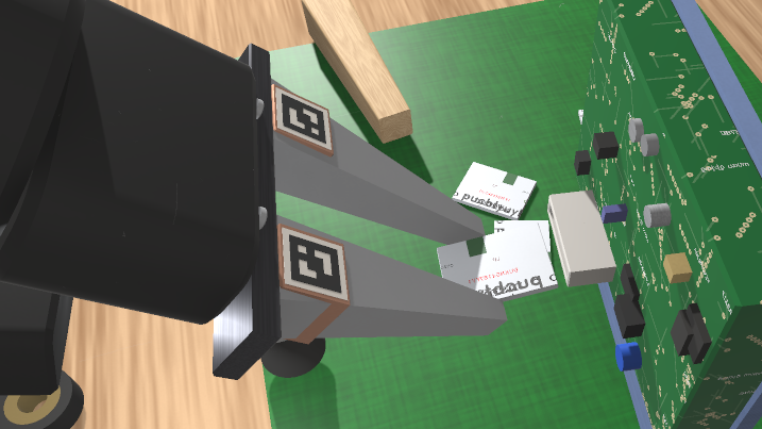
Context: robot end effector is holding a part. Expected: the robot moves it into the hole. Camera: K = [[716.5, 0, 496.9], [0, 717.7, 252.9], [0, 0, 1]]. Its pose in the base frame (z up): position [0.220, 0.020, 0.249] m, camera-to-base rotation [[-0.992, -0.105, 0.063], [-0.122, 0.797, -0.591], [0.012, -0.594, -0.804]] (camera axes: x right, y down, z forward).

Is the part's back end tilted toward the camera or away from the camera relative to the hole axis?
Away
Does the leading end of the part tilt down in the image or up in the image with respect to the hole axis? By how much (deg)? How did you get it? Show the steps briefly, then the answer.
Leading end at [547, 254]
30 mm back along its center line: [449, 278]
If it were straight, that would be at [447, 266]
The difference has a component of 12.8 px down in the image
At about 3.41 px/mm, that's 12.8 / 3.41 = 3.8 mm
Its back end leans asin(3.8 / 30) = 7° that way, so its leading end points up in the image
Final answer: 7° up
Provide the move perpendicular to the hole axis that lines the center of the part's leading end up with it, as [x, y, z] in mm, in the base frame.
[1.4, -4.9, -0.4]
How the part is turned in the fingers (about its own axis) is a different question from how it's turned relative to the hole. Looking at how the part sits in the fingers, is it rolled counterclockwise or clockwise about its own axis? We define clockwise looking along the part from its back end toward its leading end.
Counterclockwise
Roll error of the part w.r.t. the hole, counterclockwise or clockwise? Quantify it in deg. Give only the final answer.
3° counterclockwise
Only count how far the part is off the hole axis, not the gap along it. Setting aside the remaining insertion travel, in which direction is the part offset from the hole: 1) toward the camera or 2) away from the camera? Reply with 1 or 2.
1
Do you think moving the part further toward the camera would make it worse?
Yes
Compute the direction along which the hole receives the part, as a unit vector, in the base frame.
[-0.96, -0.28, 0.00]
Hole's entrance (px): [557, 239]
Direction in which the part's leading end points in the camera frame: [0.97, -0.24, 0.02]
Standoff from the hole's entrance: 4.0 mm
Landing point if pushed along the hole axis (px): [561, 252]
